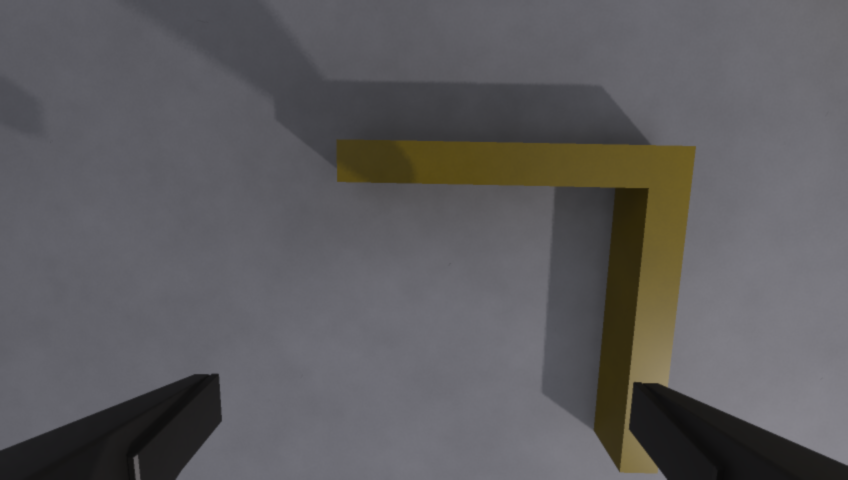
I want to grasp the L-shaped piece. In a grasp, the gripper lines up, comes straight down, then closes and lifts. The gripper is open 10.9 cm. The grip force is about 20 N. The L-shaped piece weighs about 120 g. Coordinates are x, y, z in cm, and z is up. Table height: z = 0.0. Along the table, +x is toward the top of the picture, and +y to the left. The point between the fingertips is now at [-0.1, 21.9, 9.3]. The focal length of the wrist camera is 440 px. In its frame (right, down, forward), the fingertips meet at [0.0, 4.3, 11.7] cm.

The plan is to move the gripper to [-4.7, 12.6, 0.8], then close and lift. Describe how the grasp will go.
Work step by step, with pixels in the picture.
Open fingertips: [506, 396] and [738, 400]
Their height above the table: 0.8 cm
Way in: clear.
The fingers overlap it by 2.2 cm from their tips.
Width at the pads: 1.5 cm
Once gripped, the pads press on it head-on.
Weight: about 120 g
Center of mass: [569, 242], 8.2 cm horizontally from the middle of where it's gripped
The pads can hold that.
Answer: It's held firmly, and lifts cleanly.

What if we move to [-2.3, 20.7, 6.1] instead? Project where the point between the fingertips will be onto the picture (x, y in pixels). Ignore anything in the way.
[457, 412]

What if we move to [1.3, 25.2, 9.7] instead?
[295, 356]
